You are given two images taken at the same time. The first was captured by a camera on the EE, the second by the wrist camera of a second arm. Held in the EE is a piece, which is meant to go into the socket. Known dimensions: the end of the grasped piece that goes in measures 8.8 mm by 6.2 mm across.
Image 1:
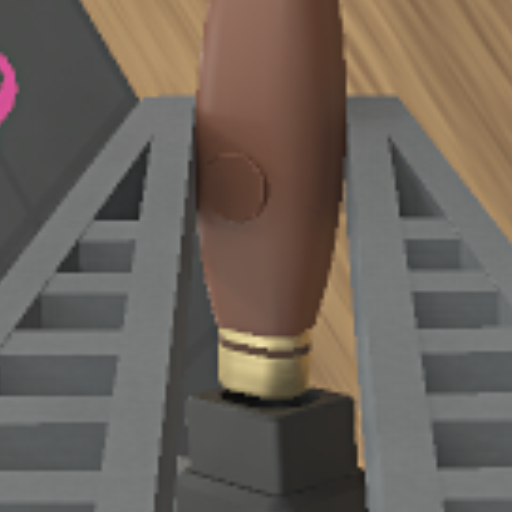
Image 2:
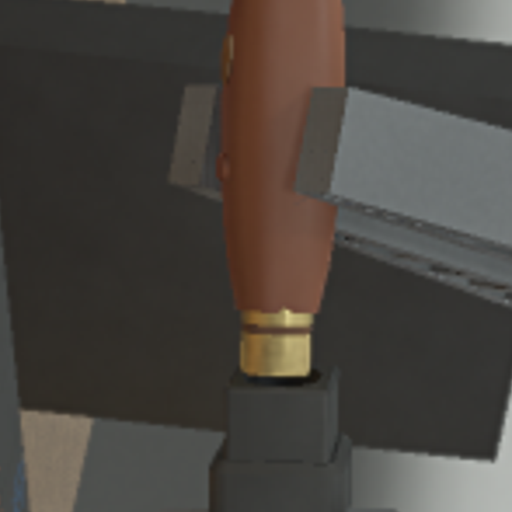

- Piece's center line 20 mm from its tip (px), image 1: (269, 176)
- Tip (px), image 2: (274, 372)
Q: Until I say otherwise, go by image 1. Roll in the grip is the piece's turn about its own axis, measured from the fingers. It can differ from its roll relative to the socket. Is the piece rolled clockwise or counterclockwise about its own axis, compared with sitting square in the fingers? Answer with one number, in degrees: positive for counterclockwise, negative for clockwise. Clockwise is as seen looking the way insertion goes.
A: -31
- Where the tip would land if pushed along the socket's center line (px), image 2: (274, 379)
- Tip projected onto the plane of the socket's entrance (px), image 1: (264, 391)
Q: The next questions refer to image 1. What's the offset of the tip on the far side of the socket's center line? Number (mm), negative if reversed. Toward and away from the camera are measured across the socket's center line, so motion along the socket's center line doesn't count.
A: 2
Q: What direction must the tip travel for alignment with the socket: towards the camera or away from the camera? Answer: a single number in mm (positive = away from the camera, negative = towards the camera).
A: -2
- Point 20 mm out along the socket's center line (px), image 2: (285, 169)
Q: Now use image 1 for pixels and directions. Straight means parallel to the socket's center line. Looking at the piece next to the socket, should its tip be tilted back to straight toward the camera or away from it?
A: Its tip should be tilted back toward the camera.
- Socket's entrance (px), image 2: (283, 376)
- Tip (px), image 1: (263, 384)
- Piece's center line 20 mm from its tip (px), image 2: (280, 163)
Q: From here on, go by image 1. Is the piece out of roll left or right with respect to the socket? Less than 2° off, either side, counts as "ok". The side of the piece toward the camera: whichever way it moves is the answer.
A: Right
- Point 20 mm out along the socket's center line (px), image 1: (259, 182)
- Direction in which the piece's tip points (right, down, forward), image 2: [-0.03, 0.99, 0.16]
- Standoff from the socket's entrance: 1 mm
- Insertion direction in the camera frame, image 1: [0.05, 0.99, 0.10]
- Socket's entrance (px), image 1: (269, 395)
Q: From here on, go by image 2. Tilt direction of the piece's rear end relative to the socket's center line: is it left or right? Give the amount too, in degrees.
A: 1° right
